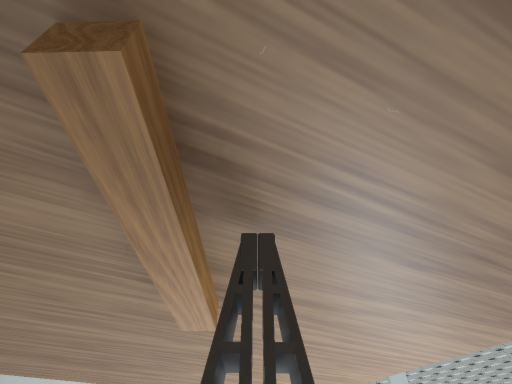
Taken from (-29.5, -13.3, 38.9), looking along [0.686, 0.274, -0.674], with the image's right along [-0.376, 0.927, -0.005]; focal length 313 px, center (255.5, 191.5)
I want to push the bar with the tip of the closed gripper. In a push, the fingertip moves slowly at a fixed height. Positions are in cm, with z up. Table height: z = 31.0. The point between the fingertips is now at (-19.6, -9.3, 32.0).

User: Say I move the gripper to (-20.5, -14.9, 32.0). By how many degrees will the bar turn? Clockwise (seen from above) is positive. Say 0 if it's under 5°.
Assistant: -18

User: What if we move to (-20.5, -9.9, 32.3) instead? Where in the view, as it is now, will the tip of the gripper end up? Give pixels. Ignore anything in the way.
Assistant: (252, 237)

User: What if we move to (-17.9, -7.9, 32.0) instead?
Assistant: (272, 270)
